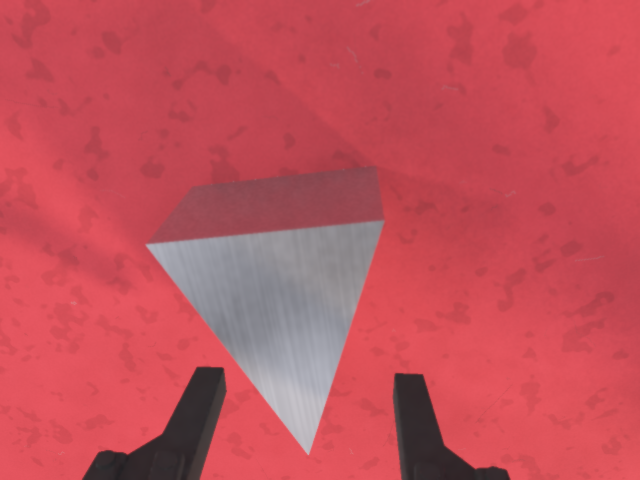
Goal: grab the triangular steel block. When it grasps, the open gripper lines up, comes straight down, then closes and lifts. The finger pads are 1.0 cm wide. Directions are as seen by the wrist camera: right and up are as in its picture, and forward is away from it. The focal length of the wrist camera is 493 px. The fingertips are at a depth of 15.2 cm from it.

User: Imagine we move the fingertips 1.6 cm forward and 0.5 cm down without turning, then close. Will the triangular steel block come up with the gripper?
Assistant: No

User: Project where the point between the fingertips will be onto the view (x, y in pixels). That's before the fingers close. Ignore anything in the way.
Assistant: (309, 385)

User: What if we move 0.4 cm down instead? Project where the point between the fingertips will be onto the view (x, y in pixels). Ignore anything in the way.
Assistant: (308, 394)

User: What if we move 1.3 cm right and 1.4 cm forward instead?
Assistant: (347, 370)

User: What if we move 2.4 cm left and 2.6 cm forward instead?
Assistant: (243, 362)

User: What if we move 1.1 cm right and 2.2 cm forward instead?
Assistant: (341, 363)

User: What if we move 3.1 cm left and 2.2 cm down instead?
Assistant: (210, 453)
